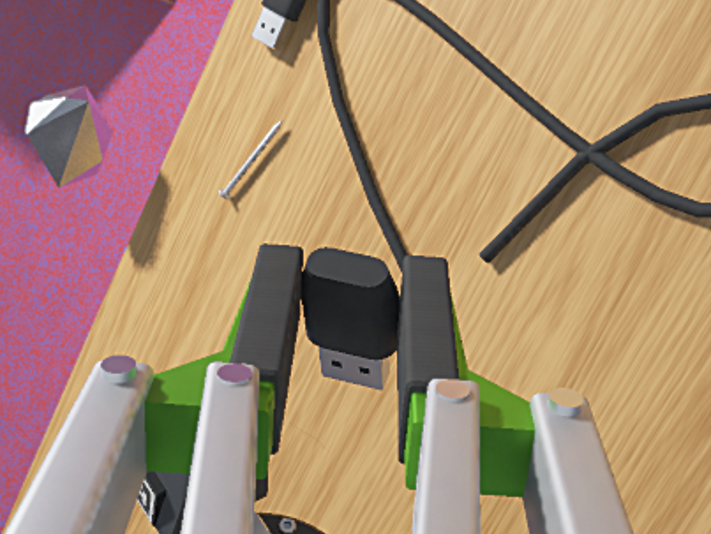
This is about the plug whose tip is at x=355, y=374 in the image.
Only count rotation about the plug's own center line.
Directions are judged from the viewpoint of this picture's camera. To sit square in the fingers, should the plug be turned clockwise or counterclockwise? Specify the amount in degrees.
Counterclockwise, 14°
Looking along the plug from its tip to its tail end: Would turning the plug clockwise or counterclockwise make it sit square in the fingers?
Clockwise
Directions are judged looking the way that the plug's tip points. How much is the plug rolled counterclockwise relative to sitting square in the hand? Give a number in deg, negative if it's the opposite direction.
-14
